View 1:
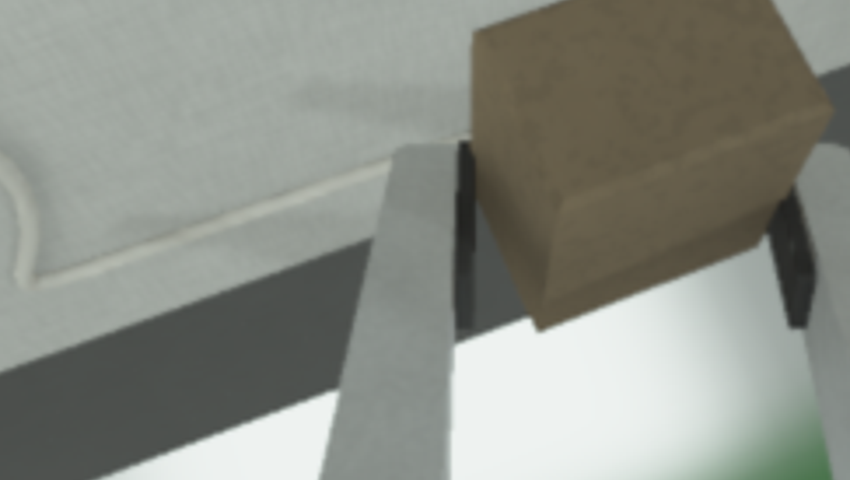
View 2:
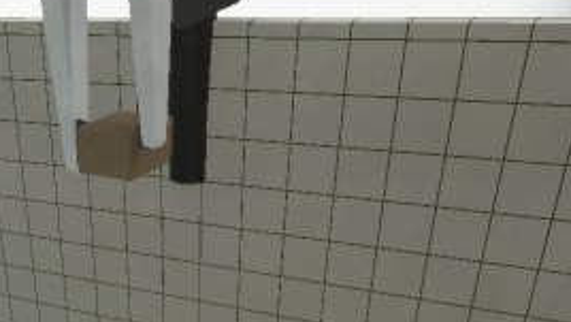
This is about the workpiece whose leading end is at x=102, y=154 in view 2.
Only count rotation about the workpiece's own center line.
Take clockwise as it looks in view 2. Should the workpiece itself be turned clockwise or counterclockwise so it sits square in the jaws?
Counterclockwise
